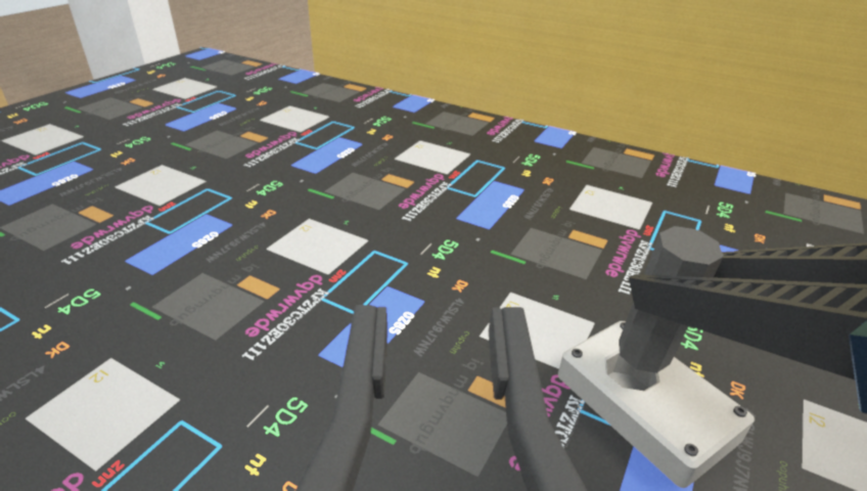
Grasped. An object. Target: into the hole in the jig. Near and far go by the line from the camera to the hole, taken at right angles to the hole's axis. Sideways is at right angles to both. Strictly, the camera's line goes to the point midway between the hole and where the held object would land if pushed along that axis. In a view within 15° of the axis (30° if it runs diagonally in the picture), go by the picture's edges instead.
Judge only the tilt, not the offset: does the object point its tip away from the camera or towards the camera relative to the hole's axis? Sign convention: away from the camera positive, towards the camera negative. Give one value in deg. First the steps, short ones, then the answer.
If it were straight, the object would be seen about 48° from end-on
It's seen about 46° from end-on
Its tail end leans 48 - 46 = 2° towards the camera, so its tip points away from the camera
Answer: +2
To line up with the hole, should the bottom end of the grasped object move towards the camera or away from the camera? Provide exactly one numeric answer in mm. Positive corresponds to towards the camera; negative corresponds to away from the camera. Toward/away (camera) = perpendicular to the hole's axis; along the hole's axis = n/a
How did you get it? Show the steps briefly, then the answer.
Tip at [643, 352], hole at [631, 369]
Gap along the axis ≈ 13.1 mm
Pushed straight in, it lands at [636, 372]
Its miss has a component of 0.8 px towards the camera
Scale that way ≈ 1.5 px/mm
Offset = 0.8 / 1.5 = 0.5 mm
Answer: -0.5
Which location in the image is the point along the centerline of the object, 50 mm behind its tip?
[680, 267]
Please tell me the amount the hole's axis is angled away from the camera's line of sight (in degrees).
46°
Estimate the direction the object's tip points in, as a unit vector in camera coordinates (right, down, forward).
[-0.05, 0.79, 0.62]
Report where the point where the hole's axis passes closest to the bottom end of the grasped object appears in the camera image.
[638, 349]
